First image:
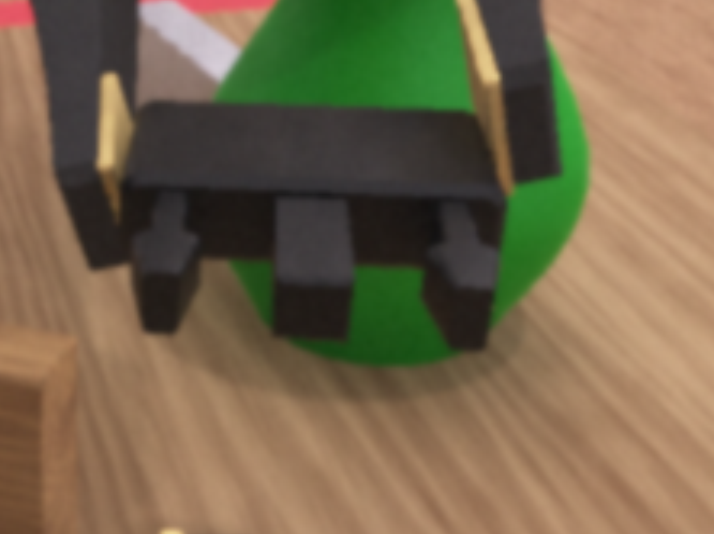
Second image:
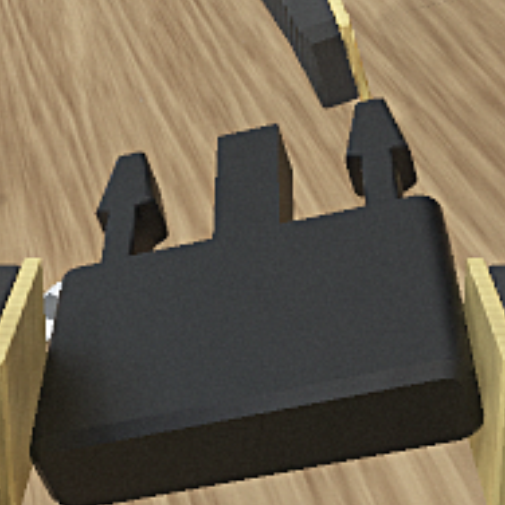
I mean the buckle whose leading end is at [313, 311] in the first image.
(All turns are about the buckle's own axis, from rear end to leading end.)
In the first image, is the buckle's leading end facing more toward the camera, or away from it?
toward
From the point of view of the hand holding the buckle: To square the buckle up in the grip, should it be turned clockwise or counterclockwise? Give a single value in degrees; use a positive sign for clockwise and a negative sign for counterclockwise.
16
